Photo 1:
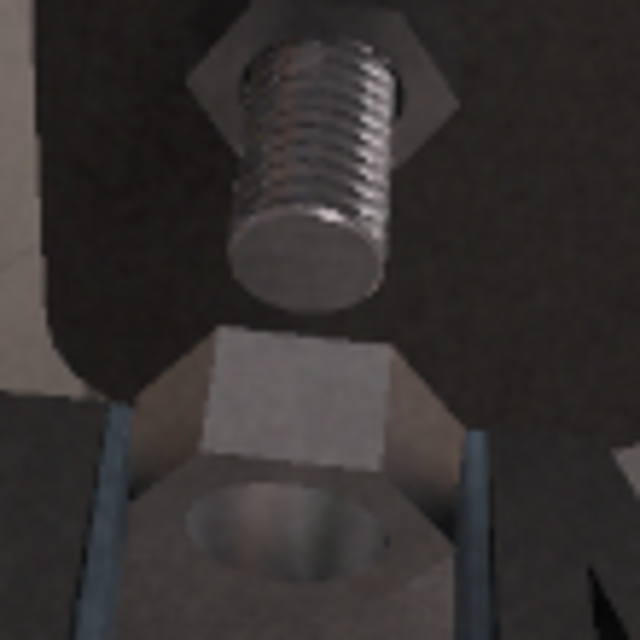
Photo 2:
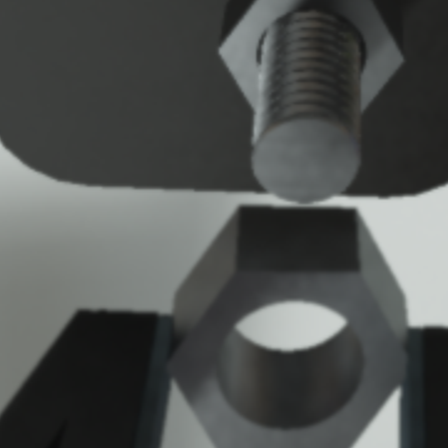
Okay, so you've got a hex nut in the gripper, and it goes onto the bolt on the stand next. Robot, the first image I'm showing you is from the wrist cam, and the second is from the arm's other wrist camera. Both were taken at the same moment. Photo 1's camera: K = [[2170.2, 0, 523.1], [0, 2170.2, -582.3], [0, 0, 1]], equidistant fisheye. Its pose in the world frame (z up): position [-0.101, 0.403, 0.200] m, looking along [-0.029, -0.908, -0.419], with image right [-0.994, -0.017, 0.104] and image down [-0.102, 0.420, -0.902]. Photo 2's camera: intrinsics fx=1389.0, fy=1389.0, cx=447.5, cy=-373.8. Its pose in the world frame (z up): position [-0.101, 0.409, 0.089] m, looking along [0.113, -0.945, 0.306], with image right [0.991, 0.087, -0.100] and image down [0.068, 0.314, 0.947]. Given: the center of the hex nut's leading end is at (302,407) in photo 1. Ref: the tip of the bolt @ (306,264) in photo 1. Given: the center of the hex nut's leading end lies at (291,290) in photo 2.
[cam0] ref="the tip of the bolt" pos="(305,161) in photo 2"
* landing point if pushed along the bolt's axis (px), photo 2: (298,179)
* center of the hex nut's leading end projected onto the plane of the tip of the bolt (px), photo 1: (316,244)
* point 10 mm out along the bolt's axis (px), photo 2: (297,307)

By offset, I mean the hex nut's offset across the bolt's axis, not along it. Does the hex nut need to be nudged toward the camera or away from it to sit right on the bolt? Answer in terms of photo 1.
Away from it

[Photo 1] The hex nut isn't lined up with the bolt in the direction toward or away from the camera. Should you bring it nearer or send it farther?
Farther
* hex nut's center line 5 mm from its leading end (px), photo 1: (287,532)
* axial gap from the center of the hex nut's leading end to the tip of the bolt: 7.8 mm

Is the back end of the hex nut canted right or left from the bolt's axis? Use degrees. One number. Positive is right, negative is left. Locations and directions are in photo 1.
-1.8
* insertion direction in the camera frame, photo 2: [-0.06, -0.31, 0.95]

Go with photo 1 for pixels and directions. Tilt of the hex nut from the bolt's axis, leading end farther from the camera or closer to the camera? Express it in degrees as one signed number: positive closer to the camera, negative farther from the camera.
+6.3
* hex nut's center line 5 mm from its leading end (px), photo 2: (290,365)
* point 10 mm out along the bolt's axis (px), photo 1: (287,477)
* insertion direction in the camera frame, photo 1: [-0.01, -0.42, 0.91]
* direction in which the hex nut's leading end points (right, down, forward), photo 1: [0.03, -0.51, 0.86]

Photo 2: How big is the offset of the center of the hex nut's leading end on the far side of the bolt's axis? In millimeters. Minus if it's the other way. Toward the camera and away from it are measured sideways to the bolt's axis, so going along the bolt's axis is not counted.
+1.1
